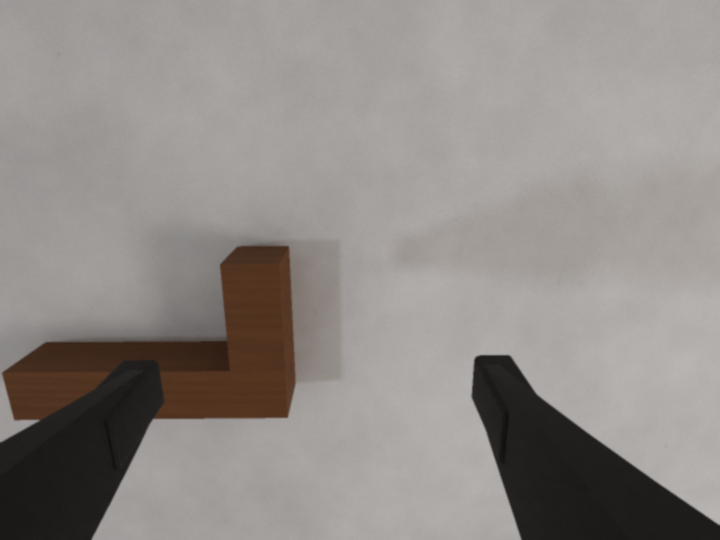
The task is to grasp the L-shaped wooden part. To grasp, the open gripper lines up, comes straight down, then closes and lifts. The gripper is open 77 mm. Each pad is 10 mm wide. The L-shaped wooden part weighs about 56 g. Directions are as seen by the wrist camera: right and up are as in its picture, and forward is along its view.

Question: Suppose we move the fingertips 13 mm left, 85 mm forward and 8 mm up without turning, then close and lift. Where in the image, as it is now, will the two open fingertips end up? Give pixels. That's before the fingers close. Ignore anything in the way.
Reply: (215, 317) and (394, 314)

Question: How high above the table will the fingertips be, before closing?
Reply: 7 mm

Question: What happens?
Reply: It's held firmly, and lifts cleanly.

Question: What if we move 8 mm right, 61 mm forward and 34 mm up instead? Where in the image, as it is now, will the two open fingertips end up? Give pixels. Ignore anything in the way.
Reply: (251, 253) and (453, 250)

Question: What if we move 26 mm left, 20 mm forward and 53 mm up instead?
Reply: (102, 184) and (367, 180)

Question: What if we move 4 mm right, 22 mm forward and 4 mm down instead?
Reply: (207, 378) and (468, 374)

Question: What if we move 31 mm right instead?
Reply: (286, 382) and (596, 377)
